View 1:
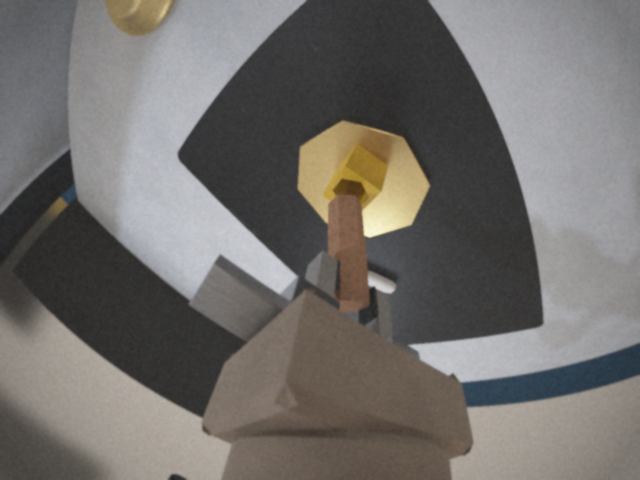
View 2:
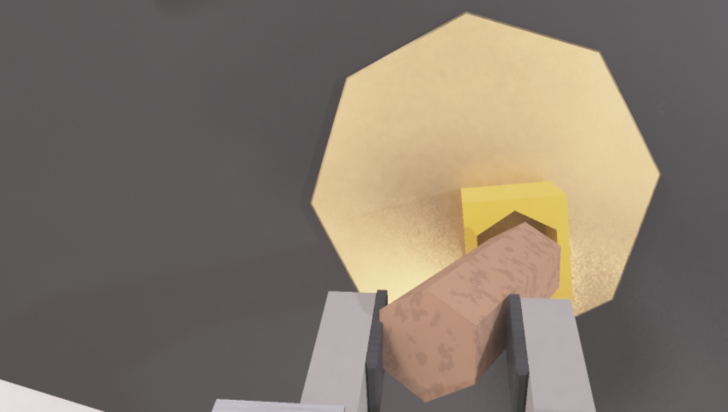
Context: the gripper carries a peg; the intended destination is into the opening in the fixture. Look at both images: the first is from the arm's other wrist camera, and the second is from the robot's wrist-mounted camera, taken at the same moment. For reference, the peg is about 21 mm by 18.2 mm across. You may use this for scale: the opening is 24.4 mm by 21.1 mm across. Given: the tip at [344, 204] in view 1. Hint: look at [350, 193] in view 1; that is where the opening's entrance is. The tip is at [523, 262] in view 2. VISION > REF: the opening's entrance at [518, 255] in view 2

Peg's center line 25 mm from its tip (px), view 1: [346, 239]
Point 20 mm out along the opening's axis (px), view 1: [342, 213]
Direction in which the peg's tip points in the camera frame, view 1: [0.01, -0.85, 0.53]
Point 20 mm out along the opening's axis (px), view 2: [525, 272]
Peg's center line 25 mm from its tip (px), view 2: [493, 288]
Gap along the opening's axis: 11.6 mm
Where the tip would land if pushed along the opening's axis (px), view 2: [519, 252]
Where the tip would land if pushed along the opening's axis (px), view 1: [349, 193]
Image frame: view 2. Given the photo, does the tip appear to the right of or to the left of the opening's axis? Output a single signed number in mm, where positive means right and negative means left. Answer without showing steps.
0.4
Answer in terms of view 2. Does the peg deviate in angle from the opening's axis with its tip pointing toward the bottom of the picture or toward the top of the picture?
Up
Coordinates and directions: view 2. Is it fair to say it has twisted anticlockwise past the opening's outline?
No
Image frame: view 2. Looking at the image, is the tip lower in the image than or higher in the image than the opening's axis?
Higher
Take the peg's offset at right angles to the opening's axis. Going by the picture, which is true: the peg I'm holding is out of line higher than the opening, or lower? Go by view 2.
higher
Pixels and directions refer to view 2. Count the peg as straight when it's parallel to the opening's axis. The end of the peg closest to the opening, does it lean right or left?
It leans right.
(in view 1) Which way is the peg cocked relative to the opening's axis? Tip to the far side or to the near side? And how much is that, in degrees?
5.9° to the near side
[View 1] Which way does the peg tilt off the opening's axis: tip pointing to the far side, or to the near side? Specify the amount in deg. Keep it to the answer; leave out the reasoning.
5.9° to the near side
